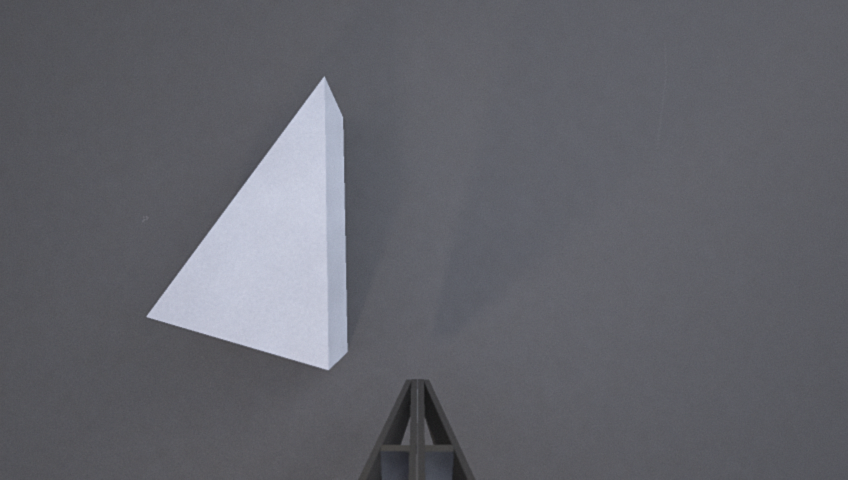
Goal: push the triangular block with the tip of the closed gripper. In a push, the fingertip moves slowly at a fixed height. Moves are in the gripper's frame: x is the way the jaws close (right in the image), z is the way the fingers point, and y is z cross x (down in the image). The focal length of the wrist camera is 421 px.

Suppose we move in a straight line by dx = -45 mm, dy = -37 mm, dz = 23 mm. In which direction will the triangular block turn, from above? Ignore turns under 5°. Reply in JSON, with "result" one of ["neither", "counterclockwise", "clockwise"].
{"result": "clockwise"}

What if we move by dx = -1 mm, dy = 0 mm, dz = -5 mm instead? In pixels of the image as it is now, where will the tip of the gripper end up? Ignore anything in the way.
[414, 411]

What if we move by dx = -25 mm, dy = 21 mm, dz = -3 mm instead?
[329, 459]
